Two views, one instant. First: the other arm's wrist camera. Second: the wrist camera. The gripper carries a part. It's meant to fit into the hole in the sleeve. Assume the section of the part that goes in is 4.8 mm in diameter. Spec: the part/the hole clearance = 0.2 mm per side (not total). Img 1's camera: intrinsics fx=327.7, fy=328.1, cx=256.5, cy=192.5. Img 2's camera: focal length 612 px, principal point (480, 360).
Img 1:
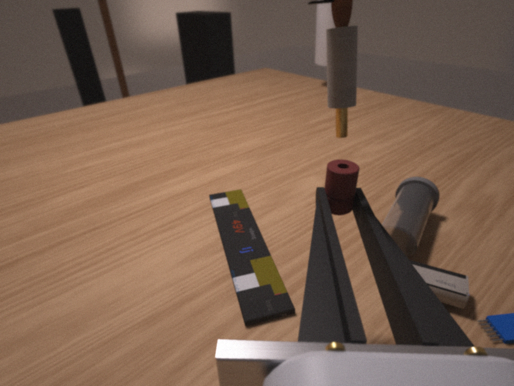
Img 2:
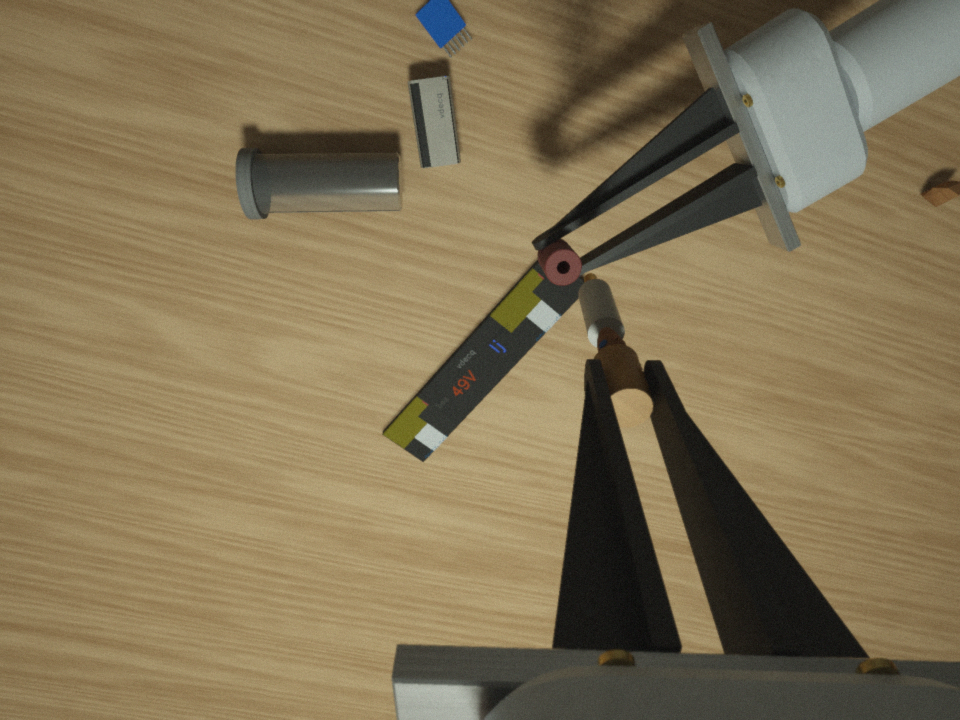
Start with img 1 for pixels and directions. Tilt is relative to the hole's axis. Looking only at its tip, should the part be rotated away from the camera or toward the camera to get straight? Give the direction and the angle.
Away from the camera, 7°
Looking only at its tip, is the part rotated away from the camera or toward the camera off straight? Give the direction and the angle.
Toward the camera, 7°
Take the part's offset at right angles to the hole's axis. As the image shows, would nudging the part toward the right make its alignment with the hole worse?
No
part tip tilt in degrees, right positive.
7
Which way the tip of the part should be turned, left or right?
It should be turned to the left.
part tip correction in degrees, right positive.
-7
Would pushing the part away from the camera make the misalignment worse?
No
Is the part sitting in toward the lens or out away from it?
in
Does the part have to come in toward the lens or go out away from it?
out
